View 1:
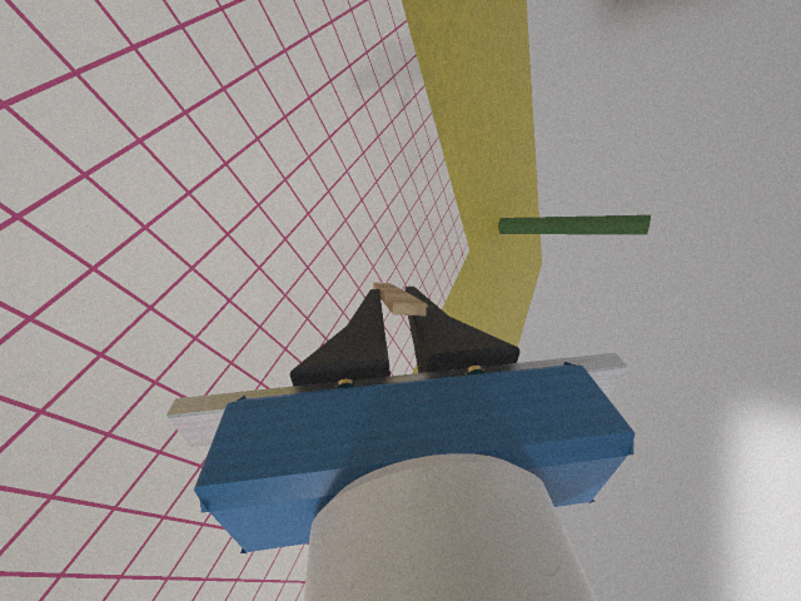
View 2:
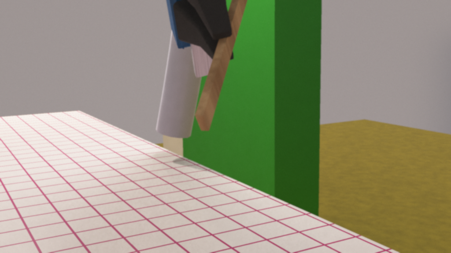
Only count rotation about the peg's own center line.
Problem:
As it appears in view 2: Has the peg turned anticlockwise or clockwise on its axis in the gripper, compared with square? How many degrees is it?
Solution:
anticlockwise, 8.2°

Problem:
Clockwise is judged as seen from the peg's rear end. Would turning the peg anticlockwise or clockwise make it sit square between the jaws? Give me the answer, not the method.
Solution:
anticlockwise

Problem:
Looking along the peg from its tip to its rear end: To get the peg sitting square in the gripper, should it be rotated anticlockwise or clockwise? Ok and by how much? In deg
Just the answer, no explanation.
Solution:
clockwise, 8.2°
